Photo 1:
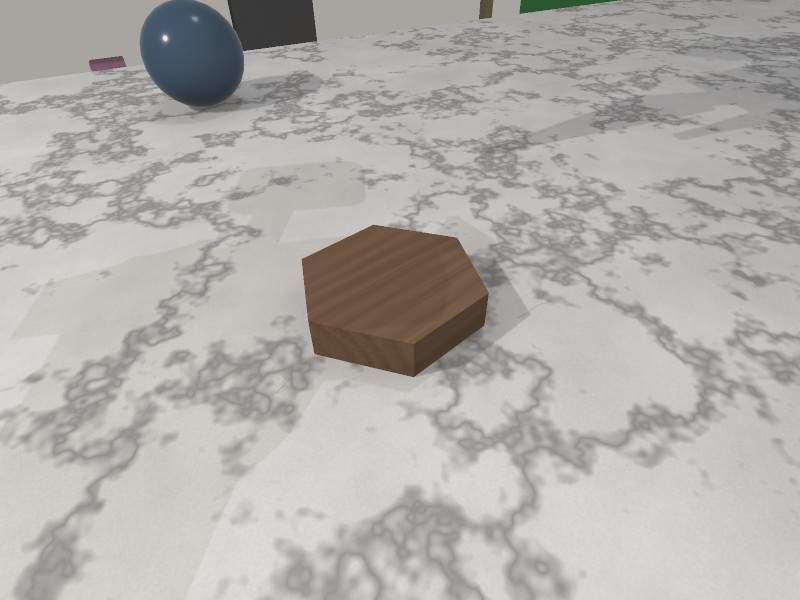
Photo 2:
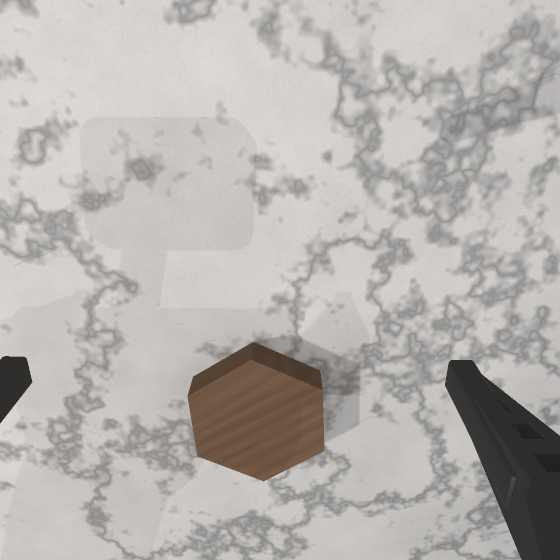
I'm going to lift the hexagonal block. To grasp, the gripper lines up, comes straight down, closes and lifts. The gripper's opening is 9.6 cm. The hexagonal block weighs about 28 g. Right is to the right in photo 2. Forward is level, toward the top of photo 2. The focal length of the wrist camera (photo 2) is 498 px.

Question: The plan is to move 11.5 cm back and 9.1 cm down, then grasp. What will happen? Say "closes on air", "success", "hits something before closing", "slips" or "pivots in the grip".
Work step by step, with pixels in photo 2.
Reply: Open fingertips: (163, 461) and (359, 462)
Their height above the table: 0.8 cm
Way in: clear.
The fingers overlap it by 0.7 cm from their tips.
They meet a corner or a slope.
That's too steep for friction to hold.
Answer: slips

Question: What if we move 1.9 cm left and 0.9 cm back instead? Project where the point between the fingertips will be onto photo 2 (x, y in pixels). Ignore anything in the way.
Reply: (158, 401)

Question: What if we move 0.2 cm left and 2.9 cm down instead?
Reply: (238, 314)

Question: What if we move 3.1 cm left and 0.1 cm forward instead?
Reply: (103, 368)

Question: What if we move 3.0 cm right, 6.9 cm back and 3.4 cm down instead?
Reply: (338, 480)

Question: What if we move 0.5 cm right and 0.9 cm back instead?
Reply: (259, 401)

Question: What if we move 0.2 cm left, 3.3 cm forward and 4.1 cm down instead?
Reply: (237, 186)

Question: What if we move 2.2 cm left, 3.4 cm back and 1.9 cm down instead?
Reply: (171, 431)

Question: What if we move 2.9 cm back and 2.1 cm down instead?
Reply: (247, 414)
